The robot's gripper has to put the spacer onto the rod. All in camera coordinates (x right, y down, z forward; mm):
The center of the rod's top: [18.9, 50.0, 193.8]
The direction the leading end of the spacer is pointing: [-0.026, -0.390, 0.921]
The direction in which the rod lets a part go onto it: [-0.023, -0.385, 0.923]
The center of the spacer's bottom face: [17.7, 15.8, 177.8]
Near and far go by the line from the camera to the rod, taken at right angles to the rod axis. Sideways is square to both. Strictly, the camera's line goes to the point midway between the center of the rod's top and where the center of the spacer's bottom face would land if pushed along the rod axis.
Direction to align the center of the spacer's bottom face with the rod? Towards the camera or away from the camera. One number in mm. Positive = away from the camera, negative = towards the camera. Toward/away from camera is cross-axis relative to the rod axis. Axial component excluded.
+37.1

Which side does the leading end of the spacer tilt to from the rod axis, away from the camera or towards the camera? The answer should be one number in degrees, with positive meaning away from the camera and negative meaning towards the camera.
0

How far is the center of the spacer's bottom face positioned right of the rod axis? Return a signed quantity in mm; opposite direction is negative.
+6.8

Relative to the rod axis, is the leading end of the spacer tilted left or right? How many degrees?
0 degrees
